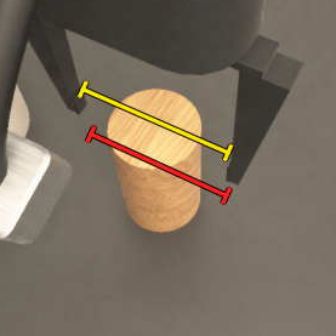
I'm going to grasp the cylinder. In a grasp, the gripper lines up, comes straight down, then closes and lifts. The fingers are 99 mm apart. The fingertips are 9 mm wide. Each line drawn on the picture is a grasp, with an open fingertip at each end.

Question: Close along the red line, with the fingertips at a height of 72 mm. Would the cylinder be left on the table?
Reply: No
